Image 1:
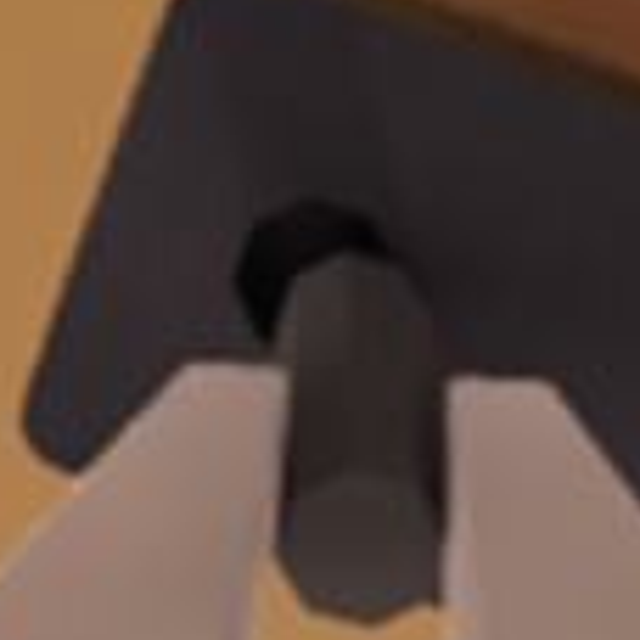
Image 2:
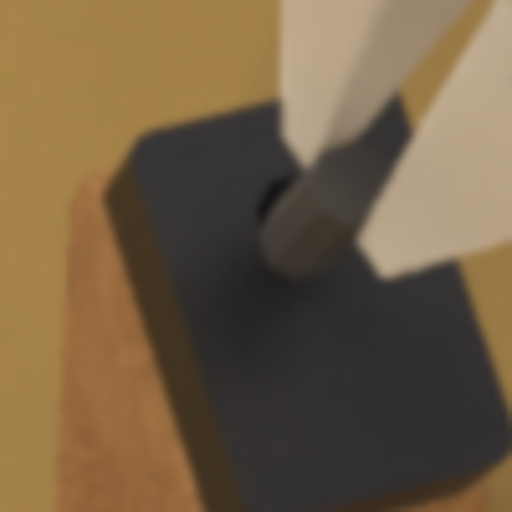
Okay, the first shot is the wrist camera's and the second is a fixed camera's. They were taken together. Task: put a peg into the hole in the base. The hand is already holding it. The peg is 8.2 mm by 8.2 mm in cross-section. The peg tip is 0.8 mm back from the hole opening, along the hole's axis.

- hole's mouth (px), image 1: x=315, y=280
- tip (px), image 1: x=353, y=322
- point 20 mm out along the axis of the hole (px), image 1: x=303, y=366
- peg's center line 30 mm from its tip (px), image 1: x=363, y=547
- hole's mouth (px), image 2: x=300, y=215
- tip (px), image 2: x=298, y=241
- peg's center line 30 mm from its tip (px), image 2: x=350, y=183
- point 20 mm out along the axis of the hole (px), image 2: x=349, y=157
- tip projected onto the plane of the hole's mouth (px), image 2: x=296, y=243
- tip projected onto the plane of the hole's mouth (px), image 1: x=353, y=319
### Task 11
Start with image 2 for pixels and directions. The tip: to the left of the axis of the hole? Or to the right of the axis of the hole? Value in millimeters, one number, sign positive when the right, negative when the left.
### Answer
-1
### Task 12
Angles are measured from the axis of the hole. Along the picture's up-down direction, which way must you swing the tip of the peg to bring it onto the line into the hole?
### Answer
Downward
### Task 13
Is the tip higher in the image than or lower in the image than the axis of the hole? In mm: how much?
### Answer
lower, 3 mm
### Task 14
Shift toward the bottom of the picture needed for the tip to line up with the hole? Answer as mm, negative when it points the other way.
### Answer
-3
